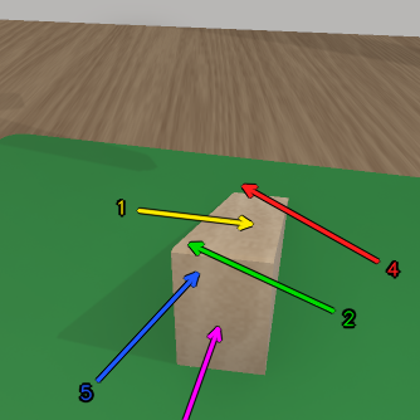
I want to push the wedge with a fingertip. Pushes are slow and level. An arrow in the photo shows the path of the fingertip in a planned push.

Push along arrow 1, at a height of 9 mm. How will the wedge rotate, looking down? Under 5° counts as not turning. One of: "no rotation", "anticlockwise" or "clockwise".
clockwise
